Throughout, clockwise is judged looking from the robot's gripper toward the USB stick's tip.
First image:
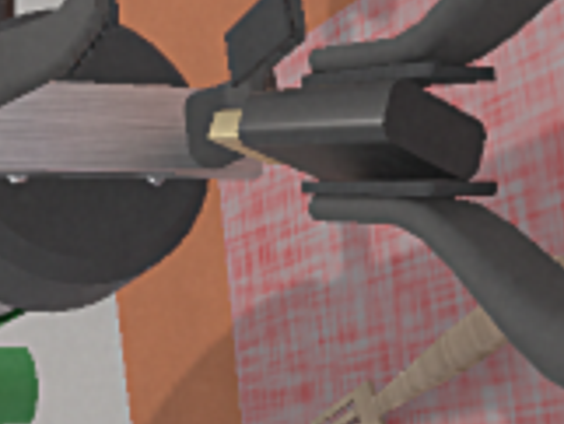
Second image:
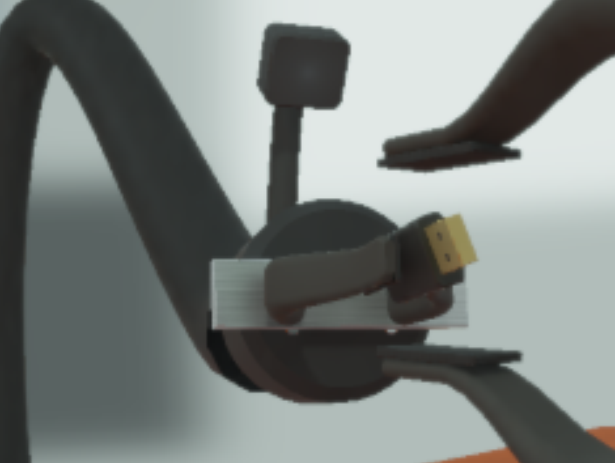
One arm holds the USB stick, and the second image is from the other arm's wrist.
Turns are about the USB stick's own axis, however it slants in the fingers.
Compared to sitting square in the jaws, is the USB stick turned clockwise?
yes
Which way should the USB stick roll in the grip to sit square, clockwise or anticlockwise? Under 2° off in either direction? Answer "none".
anticlockwise
